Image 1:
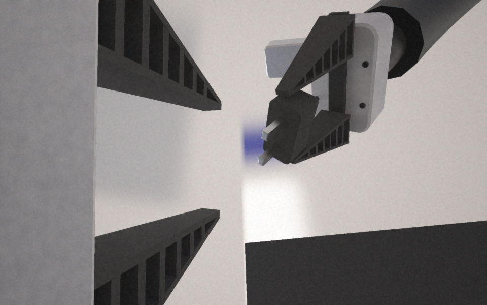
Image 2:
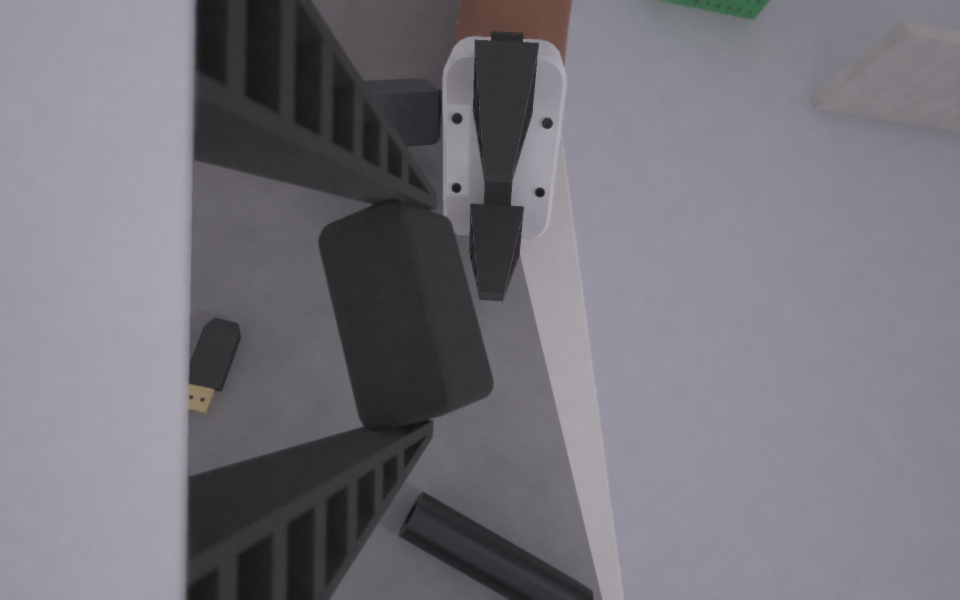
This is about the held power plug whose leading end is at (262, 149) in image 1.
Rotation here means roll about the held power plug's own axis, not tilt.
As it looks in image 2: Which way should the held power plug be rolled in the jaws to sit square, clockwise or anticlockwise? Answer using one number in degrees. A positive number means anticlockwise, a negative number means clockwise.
-17

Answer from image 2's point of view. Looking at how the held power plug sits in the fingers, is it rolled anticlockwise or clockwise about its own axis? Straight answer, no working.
anticlockwise

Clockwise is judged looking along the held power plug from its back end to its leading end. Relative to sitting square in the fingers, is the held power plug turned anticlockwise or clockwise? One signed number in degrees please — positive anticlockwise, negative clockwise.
17
